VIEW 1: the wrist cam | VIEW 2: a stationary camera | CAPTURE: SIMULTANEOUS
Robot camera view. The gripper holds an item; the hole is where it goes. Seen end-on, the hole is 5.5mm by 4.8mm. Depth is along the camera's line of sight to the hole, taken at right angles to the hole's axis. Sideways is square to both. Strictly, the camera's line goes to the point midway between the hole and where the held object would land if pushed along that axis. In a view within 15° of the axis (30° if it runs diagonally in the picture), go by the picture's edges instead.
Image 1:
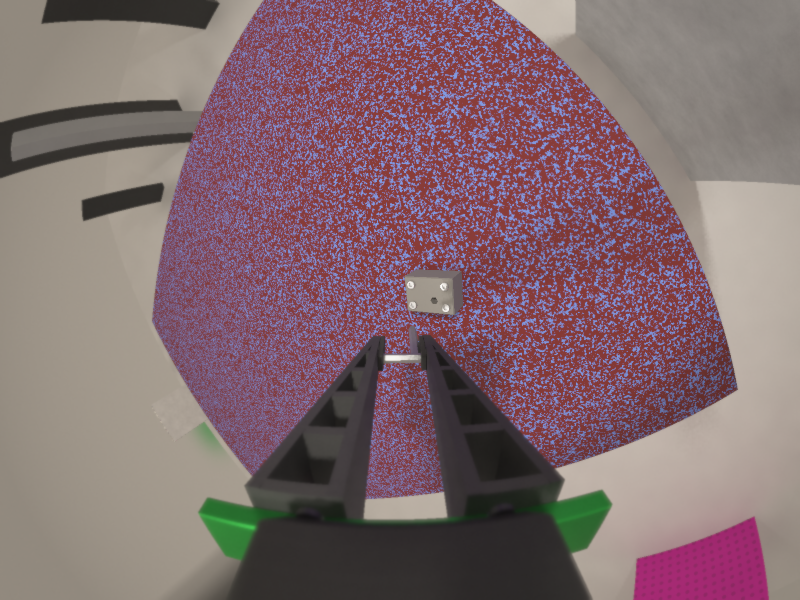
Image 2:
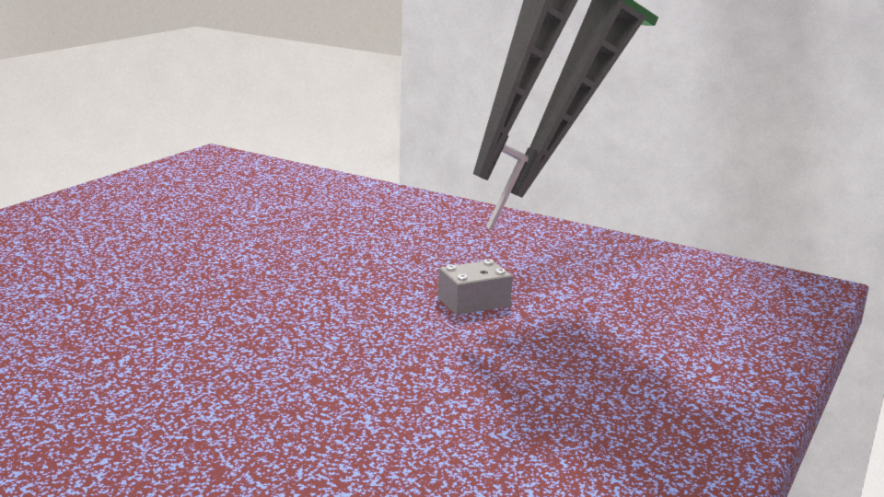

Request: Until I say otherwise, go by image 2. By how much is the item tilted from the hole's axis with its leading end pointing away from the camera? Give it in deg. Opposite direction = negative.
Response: -20
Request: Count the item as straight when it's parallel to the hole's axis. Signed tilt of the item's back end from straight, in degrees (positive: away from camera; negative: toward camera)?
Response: +20°
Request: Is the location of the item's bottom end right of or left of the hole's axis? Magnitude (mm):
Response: Right, 2 mm
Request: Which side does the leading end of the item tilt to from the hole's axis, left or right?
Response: Left
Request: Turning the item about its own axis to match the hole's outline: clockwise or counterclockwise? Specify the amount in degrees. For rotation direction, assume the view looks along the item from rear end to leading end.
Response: Unclear from this view: probably between 7 degrees clockwise and 31 degrees counterclockwise. A closer look or another angle would help.
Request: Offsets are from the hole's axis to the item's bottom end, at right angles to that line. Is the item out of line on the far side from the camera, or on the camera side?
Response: On the camera side, 8 mm.
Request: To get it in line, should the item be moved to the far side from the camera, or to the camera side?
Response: To the far side from the camera, 8 mm.
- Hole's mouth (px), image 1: (434, 300)
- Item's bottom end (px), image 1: (412, 329)
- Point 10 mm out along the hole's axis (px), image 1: (428, 305)
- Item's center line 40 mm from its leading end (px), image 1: (415, 354)
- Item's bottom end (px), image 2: (489, 229)
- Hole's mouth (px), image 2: (484, 272)
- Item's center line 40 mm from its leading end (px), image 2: (519, 165)
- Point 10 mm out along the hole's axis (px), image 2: (484, 256)
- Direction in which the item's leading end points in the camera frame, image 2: [-0.43, 0.90, 0.04]
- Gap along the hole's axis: 31 mm
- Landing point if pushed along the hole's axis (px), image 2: (486, 278)
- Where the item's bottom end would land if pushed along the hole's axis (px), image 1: (431, 311)
